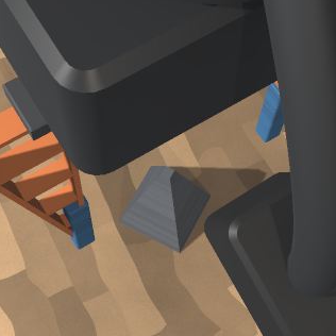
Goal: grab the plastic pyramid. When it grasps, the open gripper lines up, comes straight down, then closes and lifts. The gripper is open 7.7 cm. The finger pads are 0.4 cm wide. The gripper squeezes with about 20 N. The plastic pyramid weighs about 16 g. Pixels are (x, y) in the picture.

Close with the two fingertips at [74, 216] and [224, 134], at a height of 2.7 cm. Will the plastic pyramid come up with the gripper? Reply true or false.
false
